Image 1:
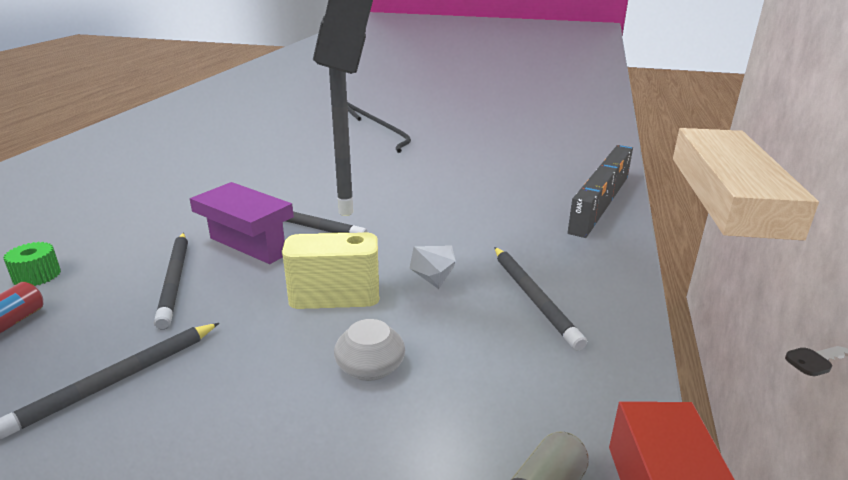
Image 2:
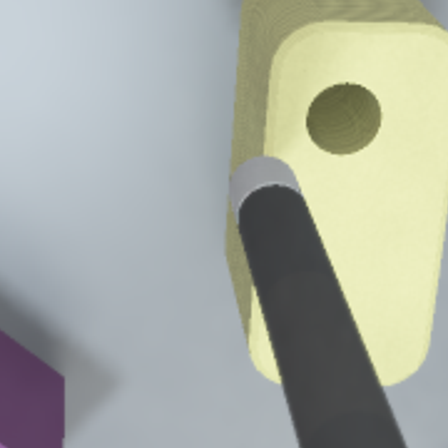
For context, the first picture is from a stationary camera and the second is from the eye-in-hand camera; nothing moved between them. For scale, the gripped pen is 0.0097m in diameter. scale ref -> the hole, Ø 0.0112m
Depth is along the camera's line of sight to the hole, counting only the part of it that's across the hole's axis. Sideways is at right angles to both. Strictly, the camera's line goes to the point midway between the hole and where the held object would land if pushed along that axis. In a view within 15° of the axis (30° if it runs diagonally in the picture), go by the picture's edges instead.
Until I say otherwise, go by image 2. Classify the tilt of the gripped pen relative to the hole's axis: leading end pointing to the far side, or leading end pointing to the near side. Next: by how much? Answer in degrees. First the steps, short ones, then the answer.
If it were straight, the gripped pen would be seen about 22° from end-on
It's seen about 22° from end-on
Its tail end leans 22 - 22 = 0°
So: 0°
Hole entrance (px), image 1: [355, 239]
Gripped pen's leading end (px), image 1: [346, 213]
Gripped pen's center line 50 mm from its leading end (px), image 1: [341, 140]
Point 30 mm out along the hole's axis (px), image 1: [353, 197]
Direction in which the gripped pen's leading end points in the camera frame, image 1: [0.00, 0.88, 0.48]
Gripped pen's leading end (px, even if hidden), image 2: [262, 185]
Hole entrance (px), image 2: [343, 119]
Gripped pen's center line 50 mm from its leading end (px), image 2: [318, 348]
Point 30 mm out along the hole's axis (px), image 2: [384, 192]
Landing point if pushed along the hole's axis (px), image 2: [251, 155]
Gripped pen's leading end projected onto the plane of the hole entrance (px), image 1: [347, 230]
